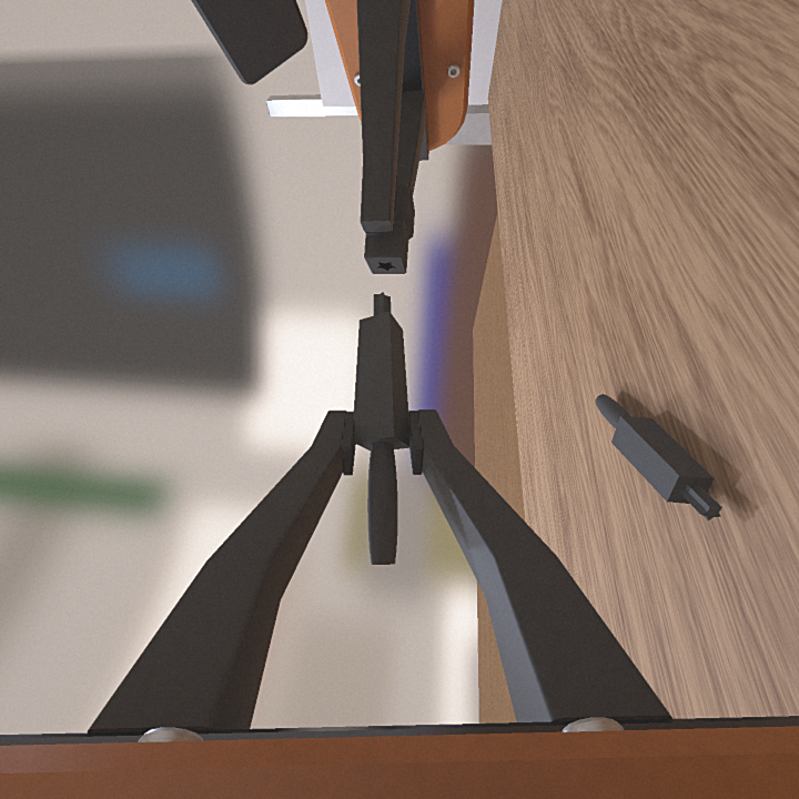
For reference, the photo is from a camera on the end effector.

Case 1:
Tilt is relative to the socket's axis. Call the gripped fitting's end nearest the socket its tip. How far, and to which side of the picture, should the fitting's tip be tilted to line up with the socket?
4° to the right
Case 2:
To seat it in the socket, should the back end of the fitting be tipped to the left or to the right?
left
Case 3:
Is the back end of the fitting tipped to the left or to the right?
right
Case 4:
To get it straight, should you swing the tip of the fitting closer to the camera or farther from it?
closer
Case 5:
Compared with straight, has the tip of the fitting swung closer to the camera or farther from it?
farther
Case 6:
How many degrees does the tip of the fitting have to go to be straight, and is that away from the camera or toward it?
19°, toward the camera
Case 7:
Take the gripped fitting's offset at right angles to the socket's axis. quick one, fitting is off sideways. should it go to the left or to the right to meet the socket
to the right
